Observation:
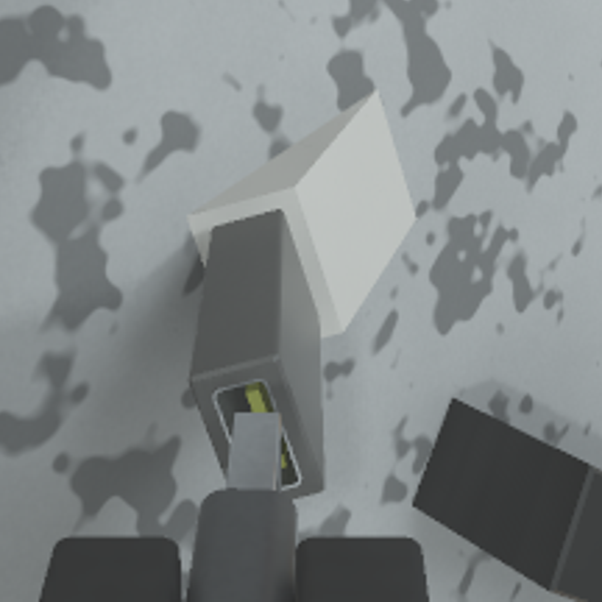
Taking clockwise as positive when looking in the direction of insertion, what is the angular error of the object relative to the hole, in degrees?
17°
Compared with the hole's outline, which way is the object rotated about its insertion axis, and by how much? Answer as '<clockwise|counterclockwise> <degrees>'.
clockwise 17
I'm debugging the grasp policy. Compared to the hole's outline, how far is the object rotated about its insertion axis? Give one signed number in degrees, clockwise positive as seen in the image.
17°
